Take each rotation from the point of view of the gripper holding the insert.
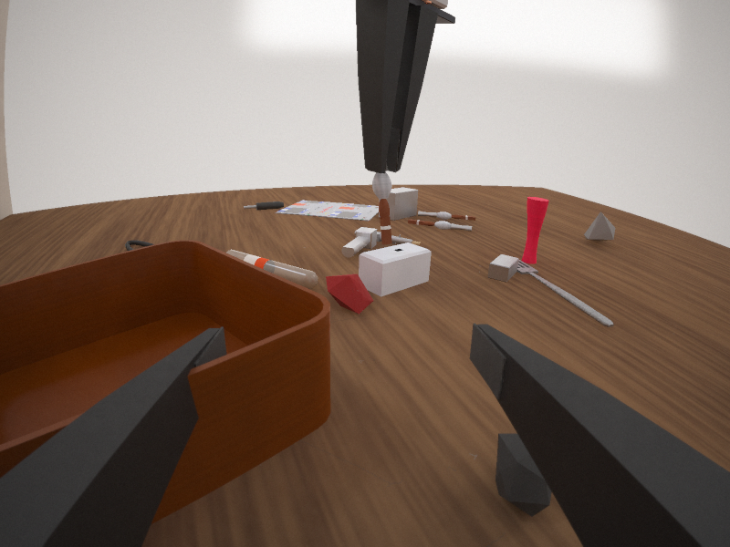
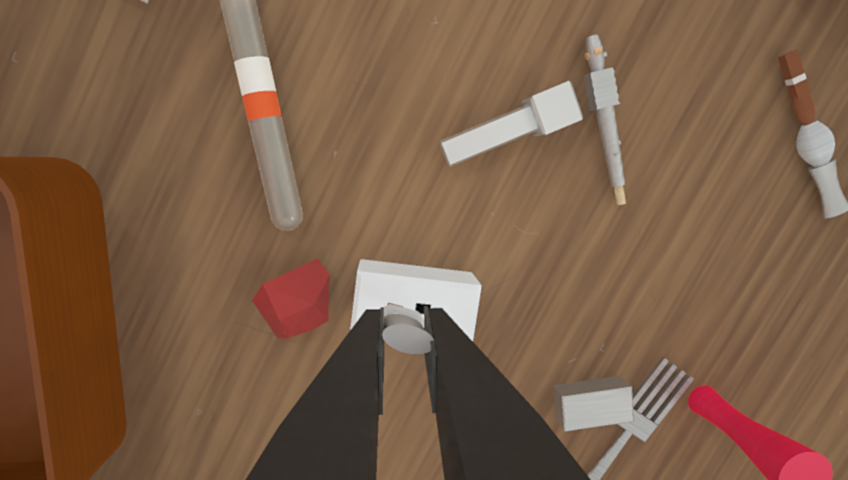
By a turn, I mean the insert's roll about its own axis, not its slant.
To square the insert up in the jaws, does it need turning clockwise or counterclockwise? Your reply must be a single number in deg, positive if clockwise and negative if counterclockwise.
-15
